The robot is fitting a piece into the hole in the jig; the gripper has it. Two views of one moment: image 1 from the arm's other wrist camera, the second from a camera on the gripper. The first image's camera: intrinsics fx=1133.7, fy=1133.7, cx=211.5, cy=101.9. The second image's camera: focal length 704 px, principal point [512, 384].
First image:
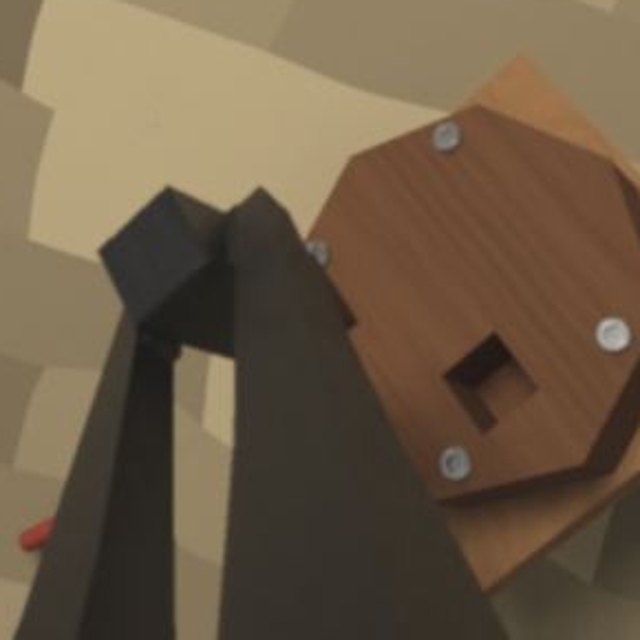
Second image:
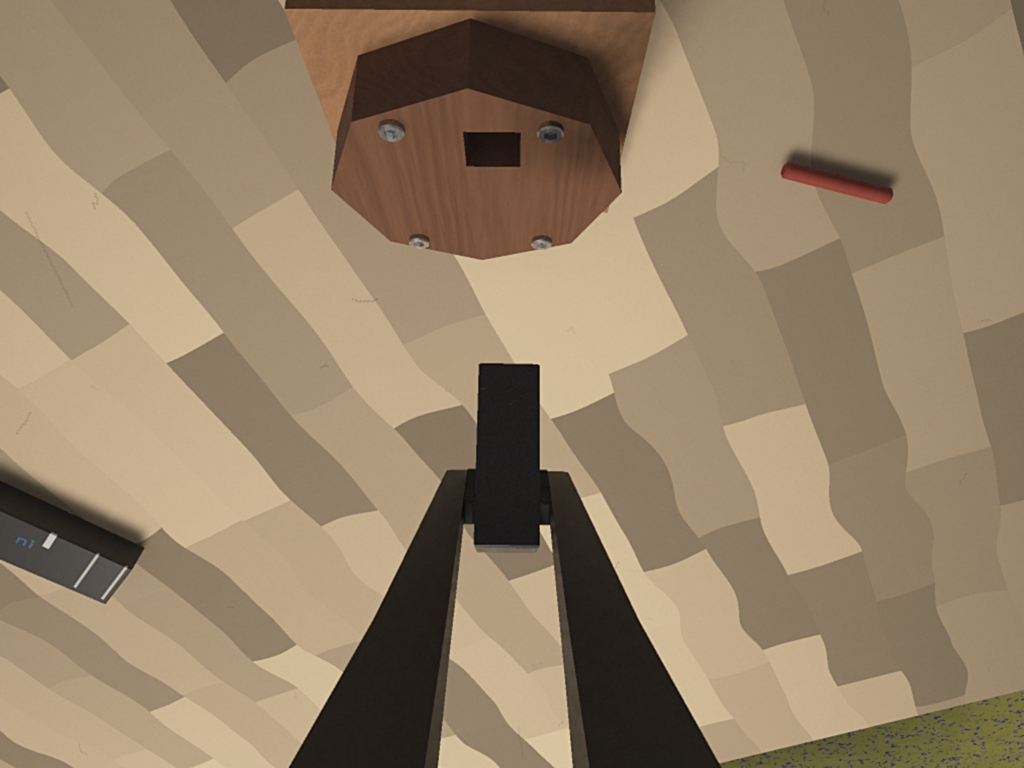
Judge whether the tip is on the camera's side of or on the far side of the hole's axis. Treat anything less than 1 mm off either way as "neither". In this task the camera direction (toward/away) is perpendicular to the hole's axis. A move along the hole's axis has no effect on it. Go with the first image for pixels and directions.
far side

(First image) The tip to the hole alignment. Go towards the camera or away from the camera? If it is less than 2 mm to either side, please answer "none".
towards
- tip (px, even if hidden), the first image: [306, 316]
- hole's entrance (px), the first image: [488, 382]
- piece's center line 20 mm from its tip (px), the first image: [239, 290]
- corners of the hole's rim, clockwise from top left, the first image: [440, 376], [494, 330], [540, 389], [482, 435]
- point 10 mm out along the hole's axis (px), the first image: [469, 374]
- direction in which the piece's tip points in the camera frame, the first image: [0.56, 0.34, 0.76]
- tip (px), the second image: [509, 372]
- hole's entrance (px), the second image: [492, 150]
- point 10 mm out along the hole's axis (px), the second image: [491, 183]
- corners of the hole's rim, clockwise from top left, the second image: [462, 131], [520, 132], [520, 167], [466, 166]
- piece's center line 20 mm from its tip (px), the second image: [507, 453]
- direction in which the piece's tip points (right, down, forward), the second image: [0.01, -0.95, 0.31]
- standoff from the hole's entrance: 58.8 mm
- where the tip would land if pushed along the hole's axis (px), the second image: [512, 164]
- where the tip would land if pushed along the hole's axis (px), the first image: [451, 373]
